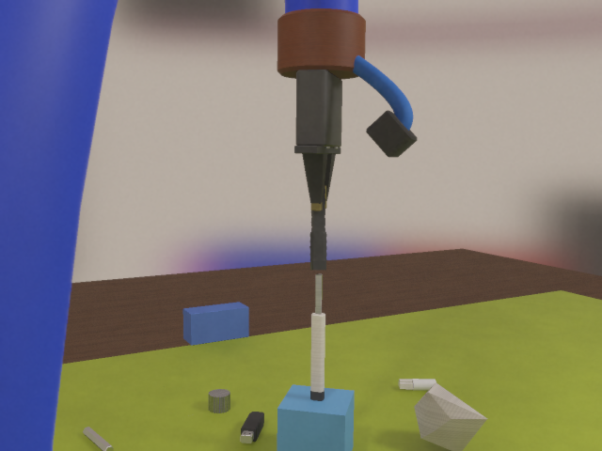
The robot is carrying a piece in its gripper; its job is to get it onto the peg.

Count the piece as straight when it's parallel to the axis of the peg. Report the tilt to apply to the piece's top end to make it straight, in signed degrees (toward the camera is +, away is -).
+10°
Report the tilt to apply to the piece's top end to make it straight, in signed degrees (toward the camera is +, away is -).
+10°
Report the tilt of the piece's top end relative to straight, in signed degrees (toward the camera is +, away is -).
-10°
